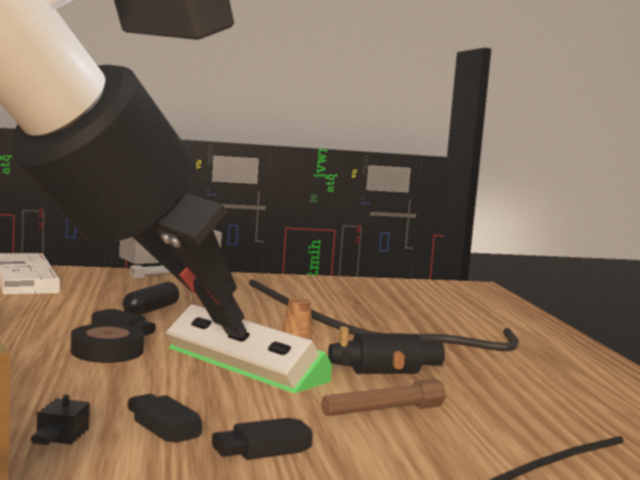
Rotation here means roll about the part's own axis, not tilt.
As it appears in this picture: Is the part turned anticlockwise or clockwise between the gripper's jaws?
Anticlockwise
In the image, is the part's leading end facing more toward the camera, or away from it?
Away
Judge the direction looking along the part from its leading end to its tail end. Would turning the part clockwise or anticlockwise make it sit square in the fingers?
Anticlockwise
